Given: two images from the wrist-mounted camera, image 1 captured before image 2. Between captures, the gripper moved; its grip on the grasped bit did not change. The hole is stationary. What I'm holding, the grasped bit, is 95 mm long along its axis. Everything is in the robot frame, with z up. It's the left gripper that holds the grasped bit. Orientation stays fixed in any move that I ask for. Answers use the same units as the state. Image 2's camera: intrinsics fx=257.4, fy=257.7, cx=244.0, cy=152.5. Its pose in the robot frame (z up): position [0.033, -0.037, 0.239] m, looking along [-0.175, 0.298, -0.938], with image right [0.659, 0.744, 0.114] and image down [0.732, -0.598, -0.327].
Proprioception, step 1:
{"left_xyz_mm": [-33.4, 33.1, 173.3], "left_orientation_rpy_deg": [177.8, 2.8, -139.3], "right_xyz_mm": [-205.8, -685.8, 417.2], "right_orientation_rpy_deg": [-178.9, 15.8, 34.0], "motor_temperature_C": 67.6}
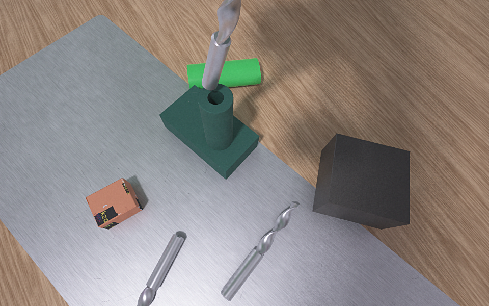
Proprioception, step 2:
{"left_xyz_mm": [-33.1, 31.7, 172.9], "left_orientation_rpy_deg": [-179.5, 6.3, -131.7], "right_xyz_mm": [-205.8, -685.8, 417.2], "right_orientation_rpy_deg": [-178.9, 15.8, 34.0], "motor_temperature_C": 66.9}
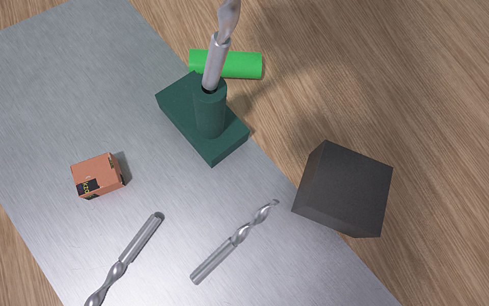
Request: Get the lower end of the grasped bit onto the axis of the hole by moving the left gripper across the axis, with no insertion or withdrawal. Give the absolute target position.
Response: [-33.6, 32.2, 172.9]

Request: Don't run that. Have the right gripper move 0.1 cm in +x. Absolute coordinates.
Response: [-204.8, -685.8, 417.2]
